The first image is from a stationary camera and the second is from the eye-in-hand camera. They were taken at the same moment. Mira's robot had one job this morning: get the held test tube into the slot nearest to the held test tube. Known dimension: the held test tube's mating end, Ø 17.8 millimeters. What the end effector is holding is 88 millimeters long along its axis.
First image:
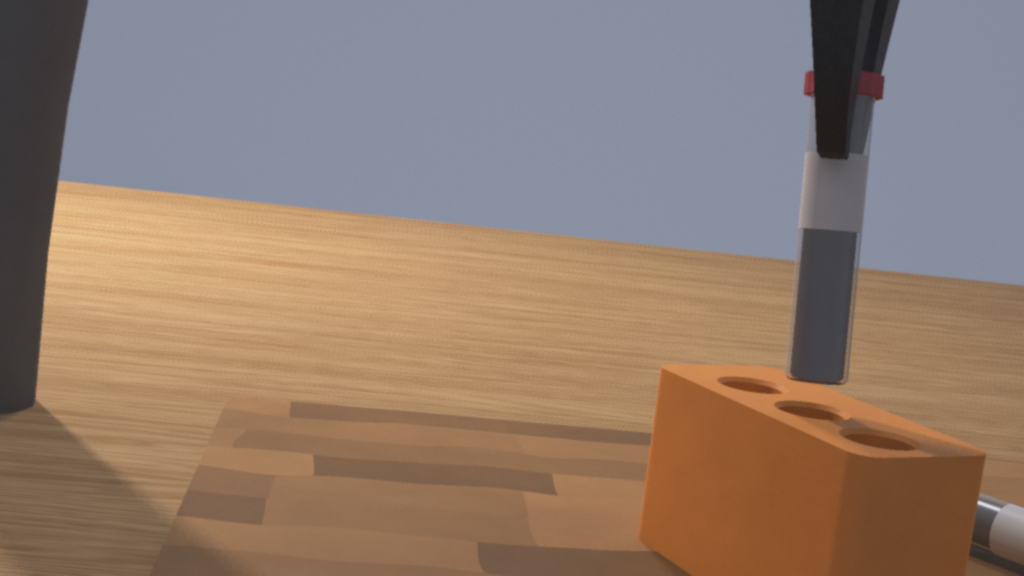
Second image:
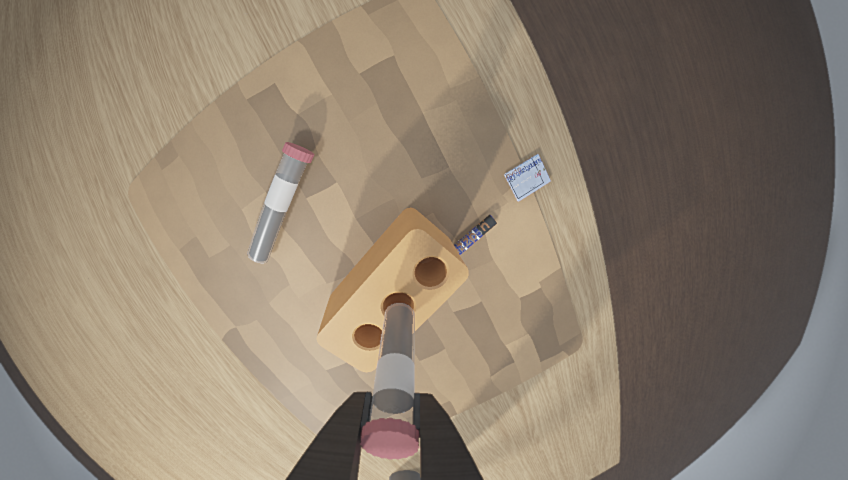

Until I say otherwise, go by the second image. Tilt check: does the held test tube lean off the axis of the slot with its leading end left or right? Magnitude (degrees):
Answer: right, 5.5°
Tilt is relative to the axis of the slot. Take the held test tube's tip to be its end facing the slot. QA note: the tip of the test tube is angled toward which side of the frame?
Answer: Right
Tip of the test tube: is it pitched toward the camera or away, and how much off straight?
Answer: Toward, 3.8°
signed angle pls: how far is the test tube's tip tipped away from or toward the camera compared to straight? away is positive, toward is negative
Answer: -3.8°
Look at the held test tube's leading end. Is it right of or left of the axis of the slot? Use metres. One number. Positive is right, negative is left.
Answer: 0.001
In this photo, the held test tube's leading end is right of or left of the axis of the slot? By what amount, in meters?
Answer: right, 0.001 m
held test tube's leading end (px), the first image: (816, 381)
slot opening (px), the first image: (812, 410)
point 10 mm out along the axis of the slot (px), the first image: (817, 376)
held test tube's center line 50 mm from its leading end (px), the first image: (832, 208)
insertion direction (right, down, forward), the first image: [-0.11, 0.98, 0.15]
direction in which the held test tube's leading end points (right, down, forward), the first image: [-0.09, 1.00, 0.04]
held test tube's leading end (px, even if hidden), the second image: (400, 314)
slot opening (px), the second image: (398, 307)
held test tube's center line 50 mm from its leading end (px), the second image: (395, 376)
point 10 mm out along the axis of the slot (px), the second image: (399, 315)
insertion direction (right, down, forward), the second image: [-0.09, -0.31, 0.95]
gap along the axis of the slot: 0.009 m
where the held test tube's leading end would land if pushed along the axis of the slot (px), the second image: (399, 307)
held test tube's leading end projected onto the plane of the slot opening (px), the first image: (811, 410)
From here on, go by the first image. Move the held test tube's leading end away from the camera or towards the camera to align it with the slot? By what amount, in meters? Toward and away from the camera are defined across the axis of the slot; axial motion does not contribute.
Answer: away, 0.001 m
